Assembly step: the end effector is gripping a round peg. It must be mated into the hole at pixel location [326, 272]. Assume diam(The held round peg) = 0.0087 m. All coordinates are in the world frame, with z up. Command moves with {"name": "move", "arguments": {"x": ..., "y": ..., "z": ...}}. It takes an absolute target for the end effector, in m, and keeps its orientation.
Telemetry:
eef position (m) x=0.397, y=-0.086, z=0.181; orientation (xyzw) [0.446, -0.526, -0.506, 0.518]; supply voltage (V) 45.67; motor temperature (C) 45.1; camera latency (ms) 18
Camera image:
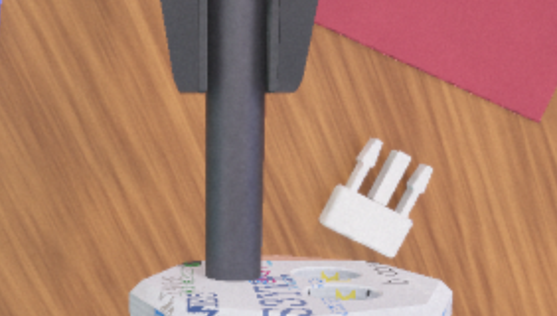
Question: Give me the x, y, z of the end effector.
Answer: x=0.397, y=-0.086, z=0.181
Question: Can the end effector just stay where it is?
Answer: {"name": "move", "arguments": {"x": 0.397, "y": -0.086, "z": 0.181}}
